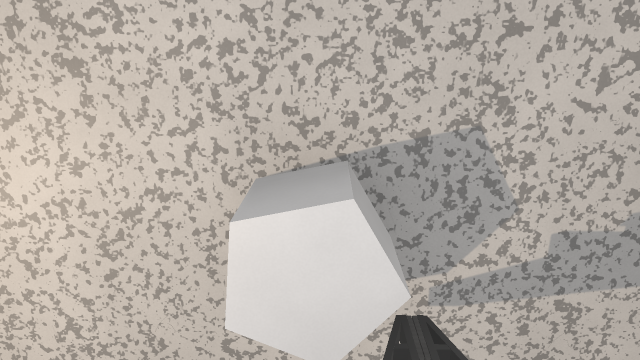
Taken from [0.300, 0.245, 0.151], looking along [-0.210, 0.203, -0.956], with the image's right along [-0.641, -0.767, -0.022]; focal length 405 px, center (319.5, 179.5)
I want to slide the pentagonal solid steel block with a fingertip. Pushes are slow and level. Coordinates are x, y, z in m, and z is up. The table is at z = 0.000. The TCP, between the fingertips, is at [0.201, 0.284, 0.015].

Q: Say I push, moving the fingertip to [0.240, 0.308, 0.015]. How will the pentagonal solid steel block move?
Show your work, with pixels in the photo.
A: The push goes from [410, 324] to [300, 290].
In the photo, it goes mostly left.
The center of mass is at [312, 253]. Projected to the push's height, it's at [313, 243].
The push's line passes below the center of mass.
Pushing left, below the center of mass, turns it clockwise.
Answer: It slides, and turns clockwise by about 40° (seen from above).
